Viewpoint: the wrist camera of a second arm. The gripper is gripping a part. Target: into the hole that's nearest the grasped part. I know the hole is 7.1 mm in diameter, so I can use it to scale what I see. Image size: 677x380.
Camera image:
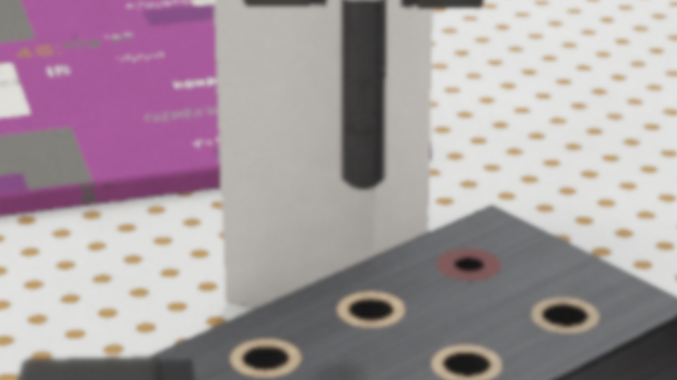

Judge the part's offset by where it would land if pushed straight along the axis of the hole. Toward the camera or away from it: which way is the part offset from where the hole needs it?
Toward
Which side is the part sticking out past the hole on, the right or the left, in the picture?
left
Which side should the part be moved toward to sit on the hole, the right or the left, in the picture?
right
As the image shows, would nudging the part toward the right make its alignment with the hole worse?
No
